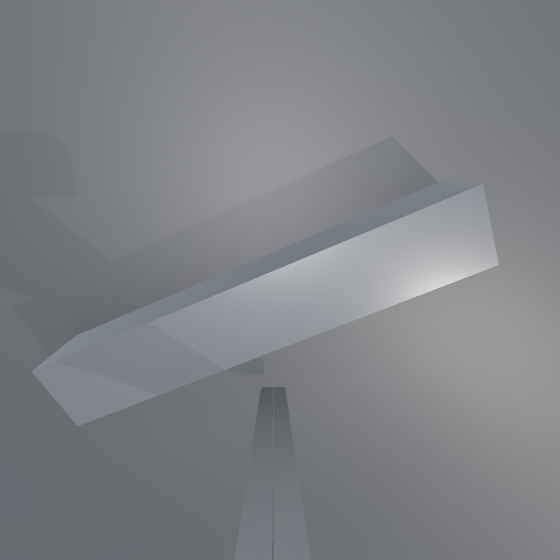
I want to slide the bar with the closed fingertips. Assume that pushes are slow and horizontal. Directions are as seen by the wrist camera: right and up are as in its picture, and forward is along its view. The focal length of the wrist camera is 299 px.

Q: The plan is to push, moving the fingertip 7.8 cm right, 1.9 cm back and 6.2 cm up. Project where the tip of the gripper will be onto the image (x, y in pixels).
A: [533, 212]

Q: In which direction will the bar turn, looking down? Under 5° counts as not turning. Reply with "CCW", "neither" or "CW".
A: neither
